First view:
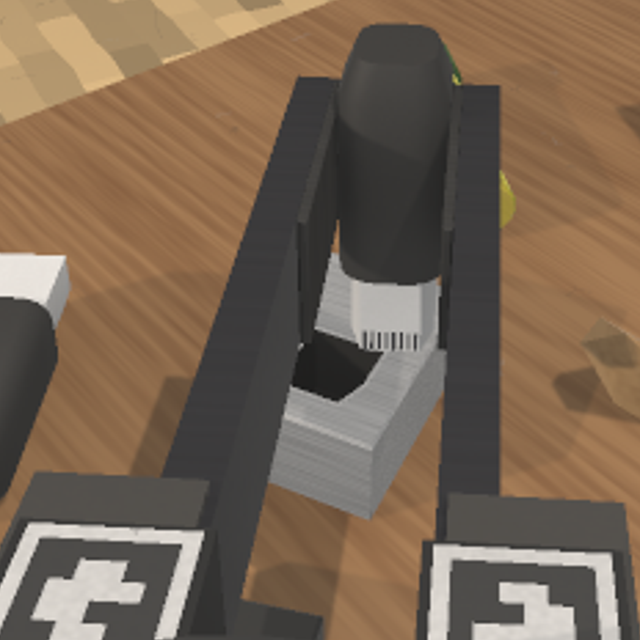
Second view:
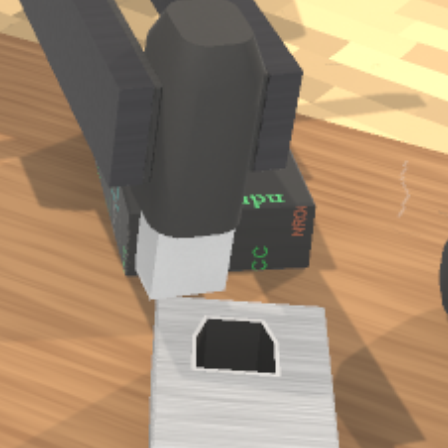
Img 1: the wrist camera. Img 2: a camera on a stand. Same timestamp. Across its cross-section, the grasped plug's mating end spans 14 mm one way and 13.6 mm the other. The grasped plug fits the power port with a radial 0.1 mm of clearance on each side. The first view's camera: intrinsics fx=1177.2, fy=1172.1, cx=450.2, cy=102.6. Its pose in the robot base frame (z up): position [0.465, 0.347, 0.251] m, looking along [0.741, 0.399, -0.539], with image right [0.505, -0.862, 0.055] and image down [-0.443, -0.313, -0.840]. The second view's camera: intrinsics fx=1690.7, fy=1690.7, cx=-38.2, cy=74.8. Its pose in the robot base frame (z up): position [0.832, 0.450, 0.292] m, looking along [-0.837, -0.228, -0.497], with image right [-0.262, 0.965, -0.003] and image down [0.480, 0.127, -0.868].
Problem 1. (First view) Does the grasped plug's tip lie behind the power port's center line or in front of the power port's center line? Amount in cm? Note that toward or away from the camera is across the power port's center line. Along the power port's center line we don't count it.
in front, 0.54 cm
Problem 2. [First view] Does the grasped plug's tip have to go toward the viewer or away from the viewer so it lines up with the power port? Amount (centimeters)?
away, 0.54 cm
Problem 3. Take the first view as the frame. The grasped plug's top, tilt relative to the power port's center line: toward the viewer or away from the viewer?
away
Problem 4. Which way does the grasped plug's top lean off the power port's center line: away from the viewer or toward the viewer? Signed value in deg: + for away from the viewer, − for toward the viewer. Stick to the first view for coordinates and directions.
5
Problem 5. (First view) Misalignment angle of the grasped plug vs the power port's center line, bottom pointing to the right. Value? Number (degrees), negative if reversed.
1
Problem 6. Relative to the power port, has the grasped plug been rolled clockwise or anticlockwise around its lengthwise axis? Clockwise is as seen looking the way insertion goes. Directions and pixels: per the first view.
anticlockwise
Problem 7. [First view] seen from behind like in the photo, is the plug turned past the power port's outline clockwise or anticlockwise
anticlockwise
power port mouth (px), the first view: [331, 366]
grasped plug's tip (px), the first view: [393, 324]
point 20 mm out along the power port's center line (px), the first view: [331, 281]
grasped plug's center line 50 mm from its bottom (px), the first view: [397, 54]
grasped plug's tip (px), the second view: [174, 270]
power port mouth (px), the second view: [235, 345]
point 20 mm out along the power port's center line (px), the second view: [244, 254]
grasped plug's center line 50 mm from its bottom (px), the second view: [208, 30]
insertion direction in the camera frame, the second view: [0.00, 0.87, 0.50]
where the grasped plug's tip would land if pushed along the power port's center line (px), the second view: [169, 338]
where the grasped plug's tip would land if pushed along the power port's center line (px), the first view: [390, 389]
